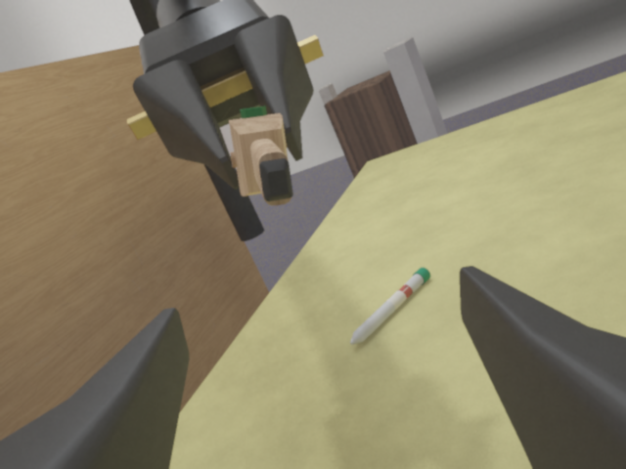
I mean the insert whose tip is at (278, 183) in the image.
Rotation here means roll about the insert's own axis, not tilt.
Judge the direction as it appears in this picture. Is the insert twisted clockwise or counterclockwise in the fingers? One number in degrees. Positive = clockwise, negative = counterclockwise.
+16.1
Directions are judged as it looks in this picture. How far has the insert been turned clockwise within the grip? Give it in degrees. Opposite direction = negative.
+16.1
